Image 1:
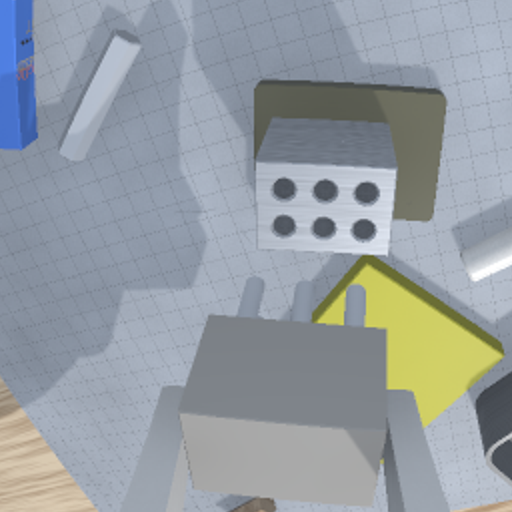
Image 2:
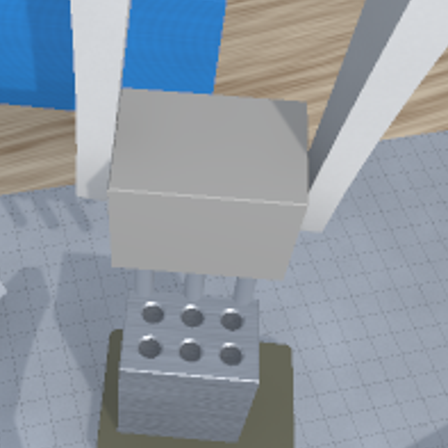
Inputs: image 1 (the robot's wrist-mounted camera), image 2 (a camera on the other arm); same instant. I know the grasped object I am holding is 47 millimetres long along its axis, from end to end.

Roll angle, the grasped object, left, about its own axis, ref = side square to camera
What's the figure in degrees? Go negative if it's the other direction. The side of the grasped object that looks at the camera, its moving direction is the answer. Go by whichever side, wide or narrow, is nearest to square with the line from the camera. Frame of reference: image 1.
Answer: 5

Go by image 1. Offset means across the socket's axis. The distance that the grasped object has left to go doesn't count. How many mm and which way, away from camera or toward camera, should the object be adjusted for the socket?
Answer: 7.4 mm toward the camera.

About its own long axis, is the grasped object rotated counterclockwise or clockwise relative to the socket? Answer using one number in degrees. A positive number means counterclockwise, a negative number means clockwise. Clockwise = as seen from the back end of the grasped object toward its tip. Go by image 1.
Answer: 0

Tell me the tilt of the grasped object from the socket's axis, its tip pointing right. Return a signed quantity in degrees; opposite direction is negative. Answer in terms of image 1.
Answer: 1

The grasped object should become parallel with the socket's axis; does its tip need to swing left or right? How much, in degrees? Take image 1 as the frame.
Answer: left, 1°

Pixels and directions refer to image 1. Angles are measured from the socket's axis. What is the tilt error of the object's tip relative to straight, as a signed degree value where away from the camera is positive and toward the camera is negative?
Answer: -5°

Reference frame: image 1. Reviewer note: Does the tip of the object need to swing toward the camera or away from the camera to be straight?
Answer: The tip needs to swing 5° away from the camera.
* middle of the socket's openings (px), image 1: (324, 210)
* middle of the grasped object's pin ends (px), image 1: (304, 307)
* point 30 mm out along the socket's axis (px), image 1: (319, 260)
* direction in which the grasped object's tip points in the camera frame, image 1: [0.10, -0.63, 0.77]
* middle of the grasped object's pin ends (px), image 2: (194, 271)
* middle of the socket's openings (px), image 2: (191, 333)
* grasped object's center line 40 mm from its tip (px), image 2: (207, 166)
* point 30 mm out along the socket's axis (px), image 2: (202, 273)
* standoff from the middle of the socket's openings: 40.4 mm
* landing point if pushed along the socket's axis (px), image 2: (181, 353)
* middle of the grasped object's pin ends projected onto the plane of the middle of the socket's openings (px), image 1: (313, 231)
